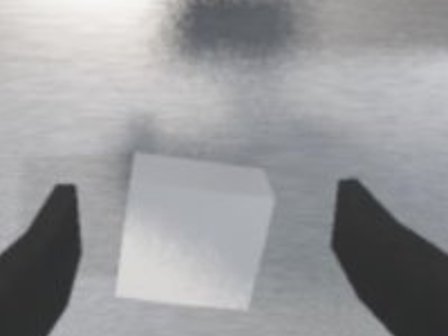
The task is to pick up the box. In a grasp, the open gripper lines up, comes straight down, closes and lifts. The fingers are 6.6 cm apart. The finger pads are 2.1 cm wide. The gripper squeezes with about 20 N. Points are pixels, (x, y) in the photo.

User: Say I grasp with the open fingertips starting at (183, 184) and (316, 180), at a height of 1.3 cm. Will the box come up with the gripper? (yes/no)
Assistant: no
